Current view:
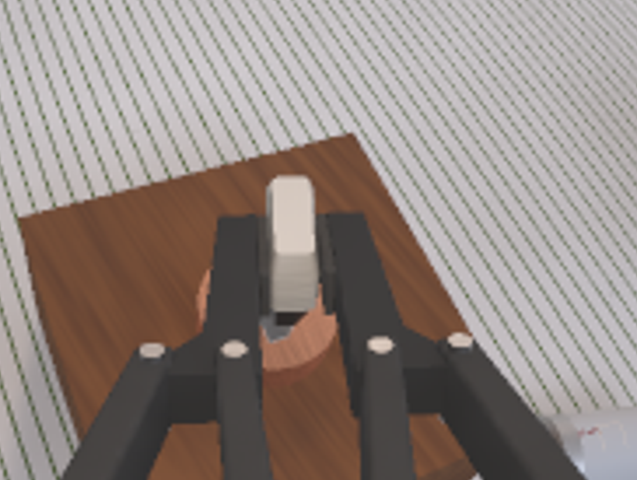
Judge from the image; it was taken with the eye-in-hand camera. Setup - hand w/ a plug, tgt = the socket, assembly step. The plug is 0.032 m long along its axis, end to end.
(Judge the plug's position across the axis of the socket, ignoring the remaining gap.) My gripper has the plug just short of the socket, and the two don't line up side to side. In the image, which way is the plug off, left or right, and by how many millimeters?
Right, 4.5 mm
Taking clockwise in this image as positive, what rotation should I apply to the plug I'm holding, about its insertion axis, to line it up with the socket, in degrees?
-22°
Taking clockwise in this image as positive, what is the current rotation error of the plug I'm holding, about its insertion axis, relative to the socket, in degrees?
+22°
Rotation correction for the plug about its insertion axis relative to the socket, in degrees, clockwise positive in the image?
-22
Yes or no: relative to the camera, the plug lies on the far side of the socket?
No
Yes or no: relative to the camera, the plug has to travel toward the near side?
No
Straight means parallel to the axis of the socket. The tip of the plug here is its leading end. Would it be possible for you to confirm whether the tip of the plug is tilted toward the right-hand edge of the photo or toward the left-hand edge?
It is tilted toward the right-hand edge.
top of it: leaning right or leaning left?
left
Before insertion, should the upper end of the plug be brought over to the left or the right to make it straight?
right
